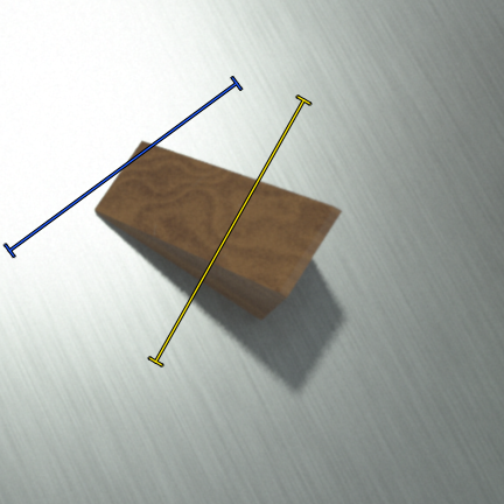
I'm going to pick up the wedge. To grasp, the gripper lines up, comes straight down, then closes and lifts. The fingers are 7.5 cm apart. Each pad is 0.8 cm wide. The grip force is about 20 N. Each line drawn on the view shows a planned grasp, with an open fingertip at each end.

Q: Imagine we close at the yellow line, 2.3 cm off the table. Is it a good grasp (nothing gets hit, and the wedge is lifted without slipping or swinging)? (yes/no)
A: yes
